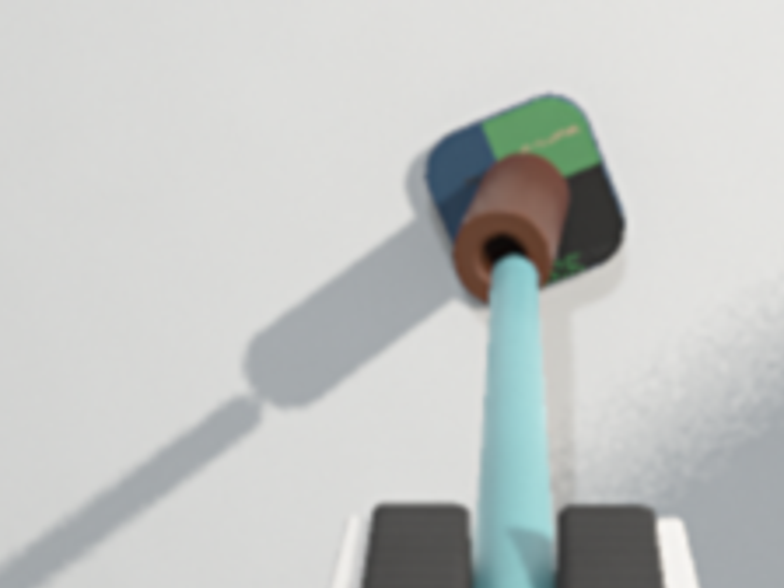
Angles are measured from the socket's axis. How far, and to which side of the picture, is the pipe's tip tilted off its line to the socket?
3° to the left

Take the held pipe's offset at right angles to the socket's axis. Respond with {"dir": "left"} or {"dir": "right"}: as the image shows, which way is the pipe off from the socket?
{"dir": "right"}

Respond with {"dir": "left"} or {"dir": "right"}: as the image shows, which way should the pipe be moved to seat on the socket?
{"dir": "left"}

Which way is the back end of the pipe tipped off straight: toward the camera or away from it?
The back end is tipped toward the camera.

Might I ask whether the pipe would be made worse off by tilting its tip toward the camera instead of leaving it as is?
No
